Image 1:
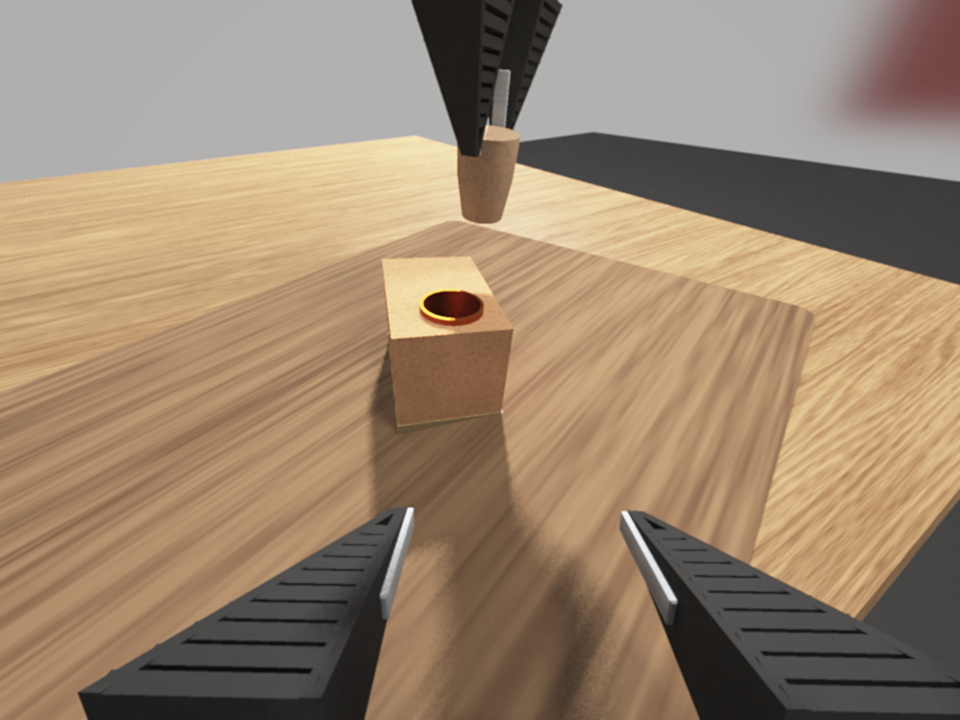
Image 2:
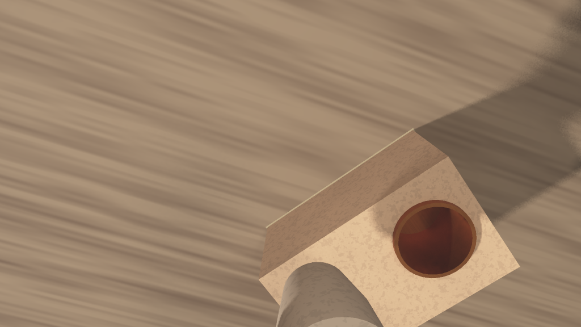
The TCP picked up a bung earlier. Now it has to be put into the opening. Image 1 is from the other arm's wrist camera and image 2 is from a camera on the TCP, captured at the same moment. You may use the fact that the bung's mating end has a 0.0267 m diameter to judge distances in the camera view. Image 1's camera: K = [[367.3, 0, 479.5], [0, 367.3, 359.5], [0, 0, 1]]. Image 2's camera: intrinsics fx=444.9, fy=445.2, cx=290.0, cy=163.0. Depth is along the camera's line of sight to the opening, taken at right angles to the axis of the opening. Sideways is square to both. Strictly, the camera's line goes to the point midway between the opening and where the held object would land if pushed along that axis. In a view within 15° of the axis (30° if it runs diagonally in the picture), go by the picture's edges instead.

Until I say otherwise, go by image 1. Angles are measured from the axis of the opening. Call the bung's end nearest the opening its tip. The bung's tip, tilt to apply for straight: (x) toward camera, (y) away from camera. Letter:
x
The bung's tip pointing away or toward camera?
away
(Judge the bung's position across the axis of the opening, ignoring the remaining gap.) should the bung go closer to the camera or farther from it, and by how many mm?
closer to the camera, 43.0 mm
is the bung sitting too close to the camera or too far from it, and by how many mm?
too far from the camera, 43.0 mm
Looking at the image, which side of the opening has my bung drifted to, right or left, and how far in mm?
Right, 12.2 mm
